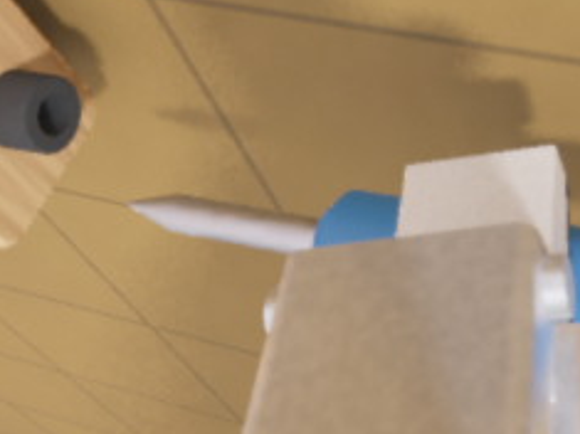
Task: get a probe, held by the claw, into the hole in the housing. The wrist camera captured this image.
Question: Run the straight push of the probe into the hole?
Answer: Not yet. Shift the probe 0.0085 m toward the top of the picture and 0.0061 m nearer to the camera. Then guide it straight in.
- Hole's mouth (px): (54, 115)
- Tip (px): (130, 203)
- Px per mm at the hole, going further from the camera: 6.7
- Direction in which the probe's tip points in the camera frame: [-0.92, -0.14, 0.36]
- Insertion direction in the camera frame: [-0.92, -0.14, 0.36]
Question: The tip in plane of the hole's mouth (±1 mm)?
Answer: No
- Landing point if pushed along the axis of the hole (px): (79, 194)
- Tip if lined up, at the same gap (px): (106, 123)
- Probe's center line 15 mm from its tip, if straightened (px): (238, 224)
